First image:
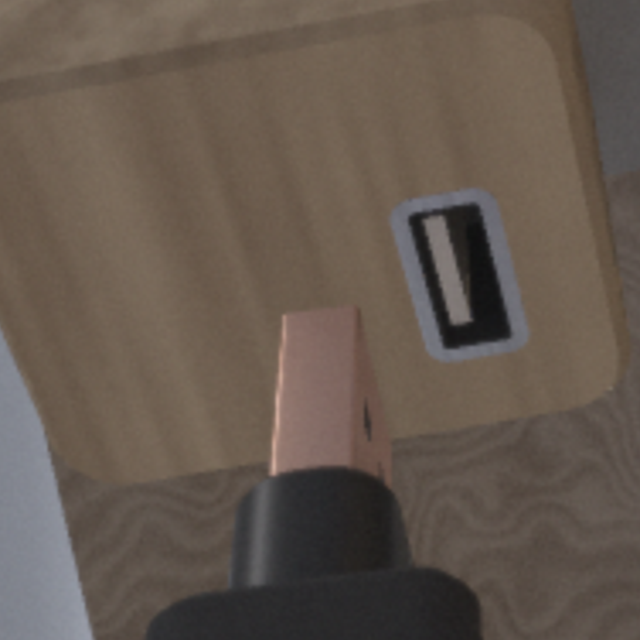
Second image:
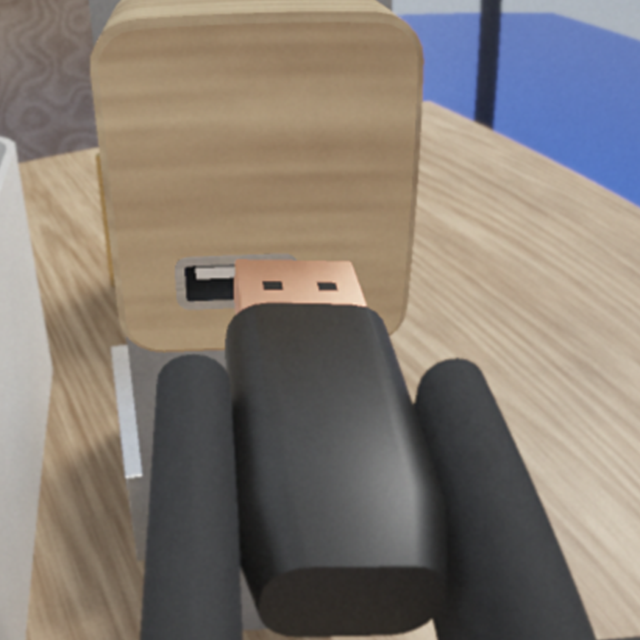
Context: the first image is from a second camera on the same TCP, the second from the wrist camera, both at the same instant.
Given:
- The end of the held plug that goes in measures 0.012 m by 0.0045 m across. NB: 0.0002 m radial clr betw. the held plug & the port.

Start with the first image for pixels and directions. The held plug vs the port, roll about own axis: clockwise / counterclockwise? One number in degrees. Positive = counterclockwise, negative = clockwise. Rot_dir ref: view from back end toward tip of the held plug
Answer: -3

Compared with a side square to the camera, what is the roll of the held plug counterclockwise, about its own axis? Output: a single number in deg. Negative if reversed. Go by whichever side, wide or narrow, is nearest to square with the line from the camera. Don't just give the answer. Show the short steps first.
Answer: Across its tip, its midline runs from [301, 386] to [376, 375]
Square to the camera, that would run from [300, 380] to [376, 381]
So it's rolled about 12° counterclockwise
Final answer: 12

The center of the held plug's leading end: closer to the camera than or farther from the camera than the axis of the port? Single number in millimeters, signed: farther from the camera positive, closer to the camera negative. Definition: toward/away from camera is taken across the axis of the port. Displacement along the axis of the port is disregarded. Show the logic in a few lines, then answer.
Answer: The first image: tip at [338, 380], port at [461, 277]
The second image: tip at [292, 278], port at [236, 281]
Let g be the gap along the axis, d the offset away from the first image's camera, and s the offset to the right in the first image
s ≈ -7.7 mm
In the first image it looks 5.5 mm out along the axis: 0.69 g + 0.72 d + 0.03 s = 5.5
In the second image it looks 5.7 mm across the axis (right is positive): -0.96 d - 0.28 s = 5.7
Solving: g = 12.2 mm, d = -3.7 mm
Final answer: -3.7

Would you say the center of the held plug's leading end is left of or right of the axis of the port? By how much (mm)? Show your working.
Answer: Tip at [338, 380], port at [461, 277]
Gap along the axis ≈ 12.4 mm
Pushed straight in, it lands at [345, 235]
Its miss has a component of 115.8 px left
Scale that way ≈ 15.01 px/mm
Offset = 115.8 / 15.01 = 7.7 mm
Final answer: 7.7 mm left
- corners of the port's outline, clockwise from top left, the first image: [406, 213], [478, 200], [513, 338], [444, 350]
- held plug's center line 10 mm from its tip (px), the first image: [333, 525]
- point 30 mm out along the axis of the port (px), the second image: [251, 440]
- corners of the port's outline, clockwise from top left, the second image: [183, 265], [288, 261], [288, 297], [186, 301]
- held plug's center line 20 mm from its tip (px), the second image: [316, 393]
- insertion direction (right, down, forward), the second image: [0.05, -0.61, 0.79]
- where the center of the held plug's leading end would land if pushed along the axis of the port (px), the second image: [281, 229]
